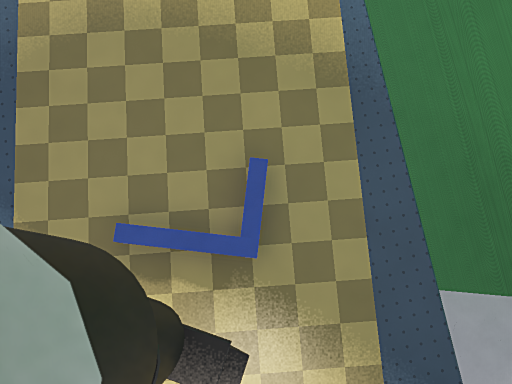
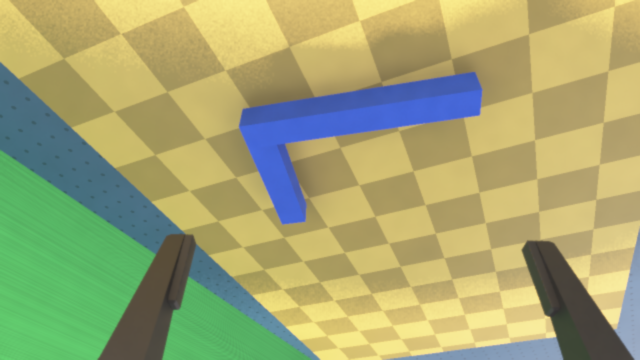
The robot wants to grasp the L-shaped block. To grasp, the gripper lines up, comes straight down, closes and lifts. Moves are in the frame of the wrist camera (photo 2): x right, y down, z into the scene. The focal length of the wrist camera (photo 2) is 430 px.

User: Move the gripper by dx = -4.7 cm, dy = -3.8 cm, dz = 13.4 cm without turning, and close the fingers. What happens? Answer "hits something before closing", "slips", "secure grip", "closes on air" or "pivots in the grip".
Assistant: secure grip
